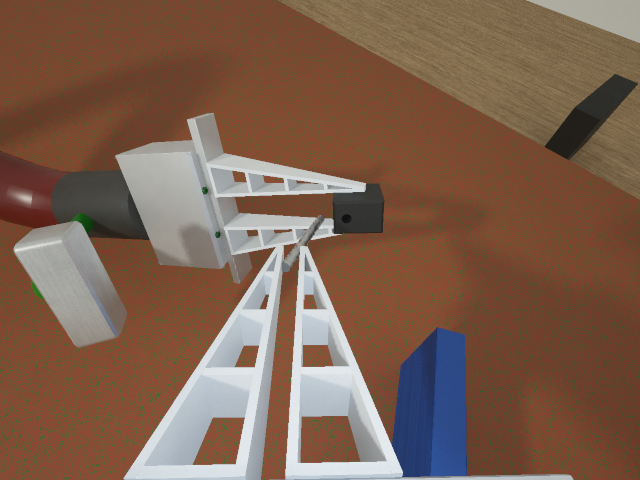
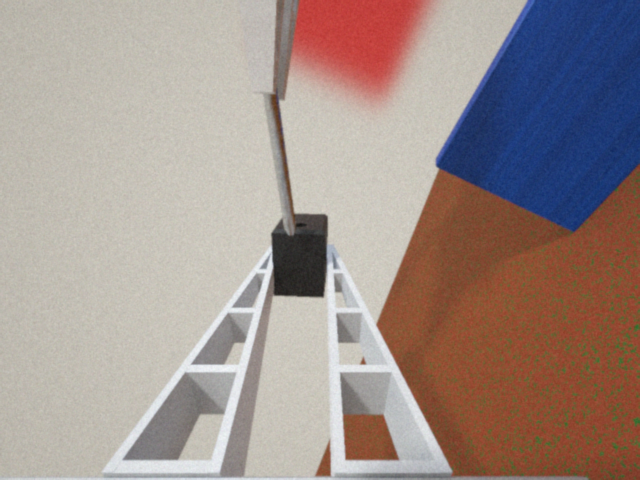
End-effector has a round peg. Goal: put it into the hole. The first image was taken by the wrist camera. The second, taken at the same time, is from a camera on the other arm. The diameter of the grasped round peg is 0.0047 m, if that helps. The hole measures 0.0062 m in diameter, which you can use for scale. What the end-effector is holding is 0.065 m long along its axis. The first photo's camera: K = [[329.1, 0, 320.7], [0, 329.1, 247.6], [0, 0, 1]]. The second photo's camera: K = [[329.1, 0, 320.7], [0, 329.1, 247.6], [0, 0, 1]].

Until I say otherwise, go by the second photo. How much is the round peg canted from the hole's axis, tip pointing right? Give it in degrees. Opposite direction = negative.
6

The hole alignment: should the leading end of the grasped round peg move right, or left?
Right

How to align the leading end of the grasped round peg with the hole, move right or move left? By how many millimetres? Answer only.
3.8 mm right

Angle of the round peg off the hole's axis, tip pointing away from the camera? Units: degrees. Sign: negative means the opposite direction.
11

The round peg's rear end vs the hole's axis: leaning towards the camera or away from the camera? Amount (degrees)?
11° towards

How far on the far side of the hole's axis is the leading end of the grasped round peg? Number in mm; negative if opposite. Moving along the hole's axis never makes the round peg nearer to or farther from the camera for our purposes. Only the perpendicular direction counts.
-14.6

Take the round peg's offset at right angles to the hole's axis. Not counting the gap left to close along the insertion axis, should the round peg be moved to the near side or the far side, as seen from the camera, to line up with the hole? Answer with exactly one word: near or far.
far
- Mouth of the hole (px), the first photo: [346, 218]
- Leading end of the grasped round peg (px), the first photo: [322, 216]
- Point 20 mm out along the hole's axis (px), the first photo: [347, 234]
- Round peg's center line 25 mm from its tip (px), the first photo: [310, 232]
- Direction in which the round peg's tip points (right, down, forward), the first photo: [0.26, -0.43, 0.87]
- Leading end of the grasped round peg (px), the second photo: [291, 234]
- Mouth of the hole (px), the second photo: [300, 225]
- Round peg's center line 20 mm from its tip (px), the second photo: [283, 184]
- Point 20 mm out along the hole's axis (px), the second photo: [300, 177]
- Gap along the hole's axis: 0.4 mm
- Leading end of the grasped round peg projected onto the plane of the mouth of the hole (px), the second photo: [291, 235]
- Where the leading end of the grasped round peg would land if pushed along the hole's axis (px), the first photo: [322, 216]

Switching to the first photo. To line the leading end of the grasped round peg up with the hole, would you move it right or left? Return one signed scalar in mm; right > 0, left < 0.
15.0
